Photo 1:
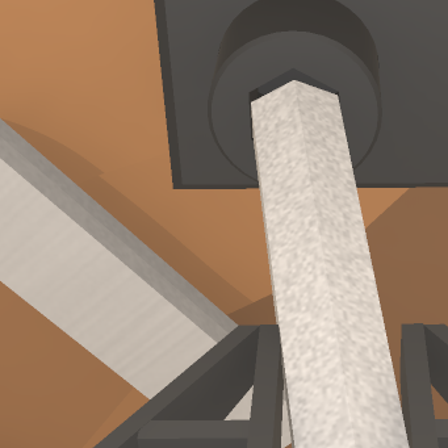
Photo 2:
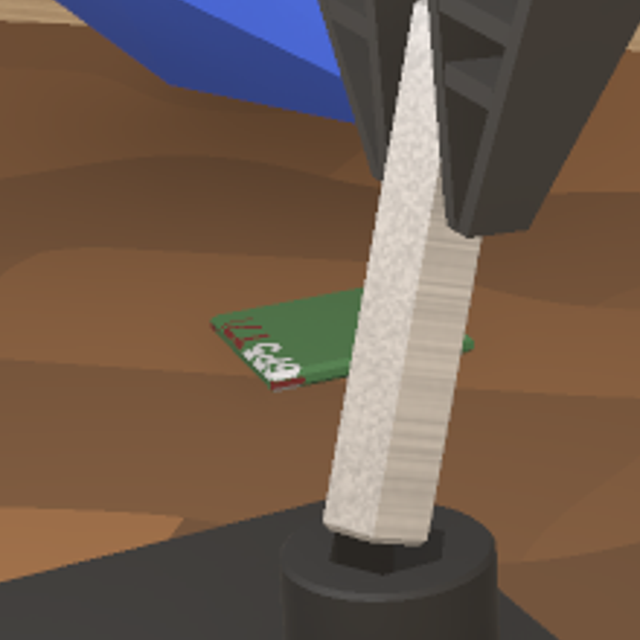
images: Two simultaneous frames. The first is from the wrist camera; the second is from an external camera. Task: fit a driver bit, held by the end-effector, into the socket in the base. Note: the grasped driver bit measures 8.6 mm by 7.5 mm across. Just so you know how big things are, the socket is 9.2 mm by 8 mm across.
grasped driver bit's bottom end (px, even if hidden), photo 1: (294, 113)
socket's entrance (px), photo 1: (294, 116)
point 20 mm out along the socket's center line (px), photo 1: (285, 234)
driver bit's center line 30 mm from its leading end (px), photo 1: (342, 407)
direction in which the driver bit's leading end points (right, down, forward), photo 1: [-0.13, -0.76, 0.63]
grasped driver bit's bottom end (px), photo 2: (375, 532)
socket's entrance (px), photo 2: (387, 546)
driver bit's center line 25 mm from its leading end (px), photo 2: (436, 188)
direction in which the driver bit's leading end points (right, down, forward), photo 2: [-0.18, 0.98, 0.07]
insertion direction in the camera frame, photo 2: [0.03, 0.94, 0.34]
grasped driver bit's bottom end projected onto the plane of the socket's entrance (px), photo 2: (376, 549)
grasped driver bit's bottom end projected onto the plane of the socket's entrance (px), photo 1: (294, 106)

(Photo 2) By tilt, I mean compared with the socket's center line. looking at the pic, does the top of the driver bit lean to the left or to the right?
right

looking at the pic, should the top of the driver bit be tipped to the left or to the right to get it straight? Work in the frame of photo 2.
left

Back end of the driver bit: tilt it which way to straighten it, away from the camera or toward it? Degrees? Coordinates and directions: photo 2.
Toward the camera, 15°

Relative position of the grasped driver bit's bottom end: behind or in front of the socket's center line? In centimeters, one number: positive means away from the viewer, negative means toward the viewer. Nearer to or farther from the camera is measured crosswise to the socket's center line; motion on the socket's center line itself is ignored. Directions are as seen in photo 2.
-0.03

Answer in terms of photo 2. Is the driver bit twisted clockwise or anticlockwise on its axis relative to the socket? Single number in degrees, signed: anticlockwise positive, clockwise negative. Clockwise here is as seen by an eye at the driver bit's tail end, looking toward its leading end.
0

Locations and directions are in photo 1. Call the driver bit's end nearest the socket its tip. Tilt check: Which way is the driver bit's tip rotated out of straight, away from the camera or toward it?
The tip is rotated 17° toward the camera.

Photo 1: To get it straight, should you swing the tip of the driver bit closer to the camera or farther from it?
farther
